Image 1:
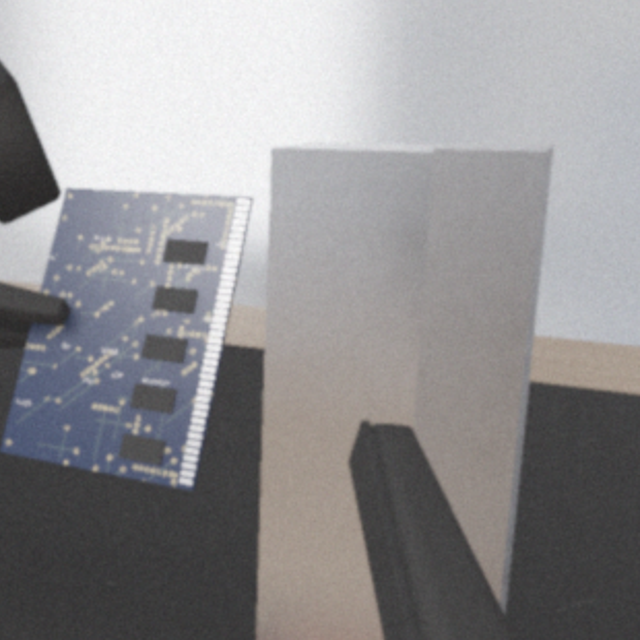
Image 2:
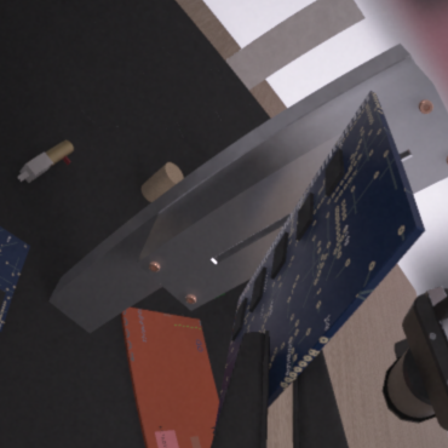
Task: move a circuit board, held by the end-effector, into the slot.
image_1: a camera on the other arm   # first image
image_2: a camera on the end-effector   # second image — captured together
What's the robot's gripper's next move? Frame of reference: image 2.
Twist the circuit board 28° clockwise, as seen from its rear end. Move the circuit board 2.4 mm right and 13.5 mm farther from the camera. Then push it straight in.

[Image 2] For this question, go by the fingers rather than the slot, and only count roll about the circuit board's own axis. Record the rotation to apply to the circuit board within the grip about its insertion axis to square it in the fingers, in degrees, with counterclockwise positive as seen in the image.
+25°

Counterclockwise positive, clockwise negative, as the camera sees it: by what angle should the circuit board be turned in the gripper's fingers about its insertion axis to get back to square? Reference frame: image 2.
25°

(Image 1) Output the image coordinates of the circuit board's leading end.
x=224, y=339

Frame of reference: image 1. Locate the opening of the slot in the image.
x=283, y=383

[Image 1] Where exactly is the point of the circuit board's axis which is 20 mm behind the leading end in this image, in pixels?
x=158, y=331

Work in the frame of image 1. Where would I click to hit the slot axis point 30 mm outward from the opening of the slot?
x=174, y=368

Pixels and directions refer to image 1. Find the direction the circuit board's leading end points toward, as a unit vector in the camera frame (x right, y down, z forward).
[0.90, 0.11, -0.42]

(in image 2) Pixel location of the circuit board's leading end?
x=295, y=210

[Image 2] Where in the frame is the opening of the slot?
x=303, y=210

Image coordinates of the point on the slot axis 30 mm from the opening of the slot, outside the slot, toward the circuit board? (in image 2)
x=302, y=266

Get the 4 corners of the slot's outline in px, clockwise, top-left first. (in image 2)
x=215, y=257, x=404, y=152, x=406, y=157, x=219, y=261

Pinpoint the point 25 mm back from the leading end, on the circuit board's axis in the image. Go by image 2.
x=290, y=265

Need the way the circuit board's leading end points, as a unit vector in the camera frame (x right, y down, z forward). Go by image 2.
[0.01, -0.67, 0.74]

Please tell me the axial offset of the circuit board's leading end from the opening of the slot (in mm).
20.9

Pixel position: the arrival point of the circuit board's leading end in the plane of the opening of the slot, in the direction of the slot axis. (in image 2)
x=297, y=175

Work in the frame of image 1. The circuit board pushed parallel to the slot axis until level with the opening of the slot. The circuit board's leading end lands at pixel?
x=299, y=348

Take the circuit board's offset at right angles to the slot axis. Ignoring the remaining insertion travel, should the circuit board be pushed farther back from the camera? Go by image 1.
No.

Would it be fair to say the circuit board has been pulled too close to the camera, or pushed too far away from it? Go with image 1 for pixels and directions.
pushed
